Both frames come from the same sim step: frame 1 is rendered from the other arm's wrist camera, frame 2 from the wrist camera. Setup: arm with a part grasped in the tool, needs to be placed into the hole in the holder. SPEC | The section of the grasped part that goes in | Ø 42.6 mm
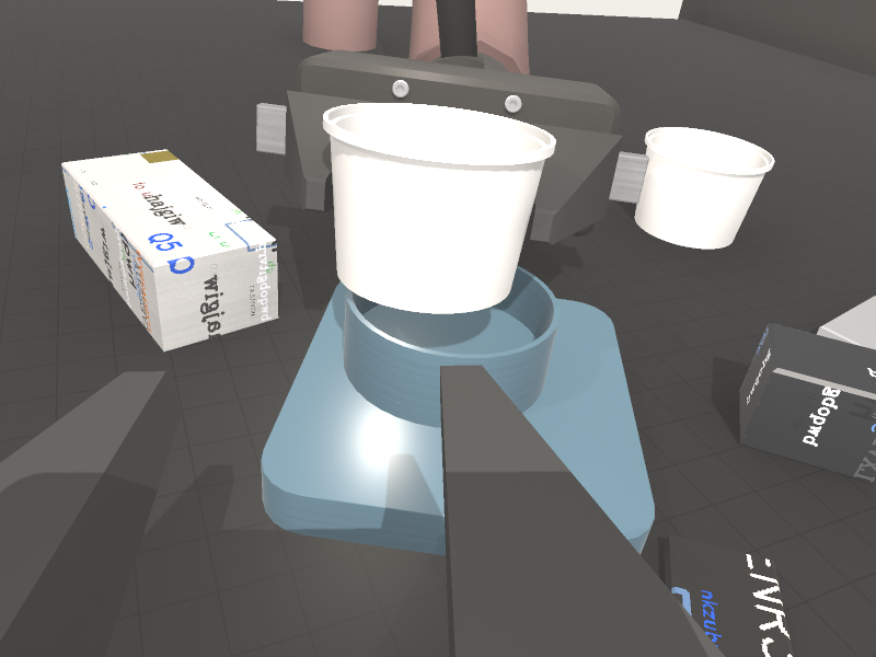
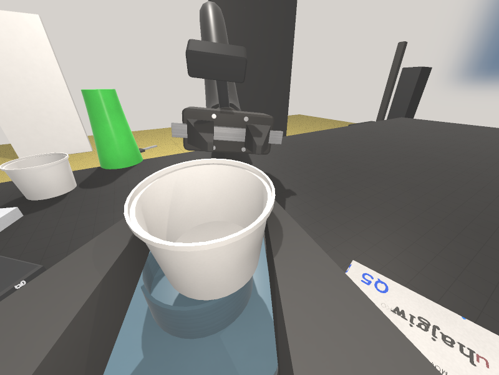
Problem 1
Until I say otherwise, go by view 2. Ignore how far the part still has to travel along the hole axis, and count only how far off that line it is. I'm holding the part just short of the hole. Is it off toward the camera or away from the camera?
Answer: It's off toward the camera.
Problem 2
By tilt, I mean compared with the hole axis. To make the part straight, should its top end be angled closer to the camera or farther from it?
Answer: It should be angled farther from the camera.
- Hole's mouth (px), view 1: [453, 295]
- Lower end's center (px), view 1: [424, 275]
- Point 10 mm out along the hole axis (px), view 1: [458, 259]
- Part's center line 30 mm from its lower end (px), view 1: [437, 152]
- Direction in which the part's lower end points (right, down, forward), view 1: [-0.11, 0.89, 0.44]
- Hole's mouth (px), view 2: [199, 255]
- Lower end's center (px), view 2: [213, 252]
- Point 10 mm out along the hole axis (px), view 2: [196, 239]
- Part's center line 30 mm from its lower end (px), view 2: [206, 202]
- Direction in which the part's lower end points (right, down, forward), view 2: [-0.01, 0.83, 0.56]
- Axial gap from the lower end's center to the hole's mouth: 3 mm
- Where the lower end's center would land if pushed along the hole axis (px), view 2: [214, 258]
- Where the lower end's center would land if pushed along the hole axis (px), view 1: [423, 287]
